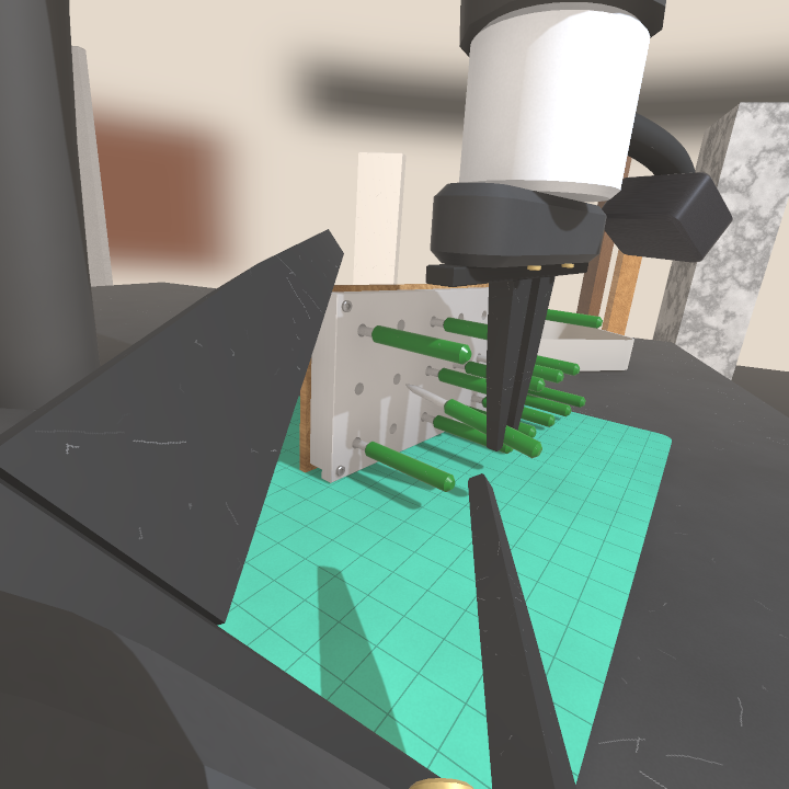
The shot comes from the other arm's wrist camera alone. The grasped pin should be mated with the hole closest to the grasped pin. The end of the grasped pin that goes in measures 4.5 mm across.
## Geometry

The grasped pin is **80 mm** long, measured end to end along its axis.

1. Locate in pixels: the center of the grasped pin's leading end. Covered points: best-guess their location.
(405, 384)

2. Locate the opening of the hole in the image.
(397, 379)

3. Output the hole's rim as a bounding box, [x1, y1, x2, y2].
[393, 373, 400, 384]

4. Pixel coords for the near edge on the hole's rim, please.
(393, 378)

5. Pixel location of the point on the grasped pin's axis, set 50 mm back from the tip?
(483, 423)

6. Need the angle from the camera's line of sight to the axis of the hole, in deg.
53°

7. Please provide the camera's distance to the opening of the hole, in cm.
25.5 cm

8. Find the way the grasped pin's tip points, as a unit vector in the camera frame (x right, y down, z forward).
[-0.76, -0.40, 0.52]

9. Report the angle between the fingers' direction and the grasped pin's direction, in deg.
99°

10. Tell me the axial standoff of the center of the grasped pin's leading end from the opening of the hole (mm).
8.7 mm

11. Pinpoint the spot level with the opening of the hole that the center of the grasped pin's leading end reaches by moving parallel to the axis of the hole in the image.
(393, 380)

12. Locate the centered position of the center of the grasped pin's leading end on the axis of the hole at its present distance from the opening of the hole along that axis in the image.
(409, 382)

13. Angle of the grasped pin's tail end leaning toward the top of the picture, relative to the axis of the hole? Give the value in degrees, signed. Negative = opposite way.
-8

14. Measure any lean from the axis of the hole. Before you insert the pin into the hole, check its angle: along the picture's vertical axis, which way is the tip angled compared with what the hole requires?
Up

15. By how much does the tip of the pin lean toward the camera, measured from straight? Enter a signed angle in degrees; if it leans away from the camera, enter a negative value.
4°

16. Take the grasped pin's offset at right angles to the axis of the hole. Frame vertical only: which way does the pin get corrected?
Toward the top

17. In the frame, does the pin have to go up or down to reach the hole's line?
It has to go up in the frame.
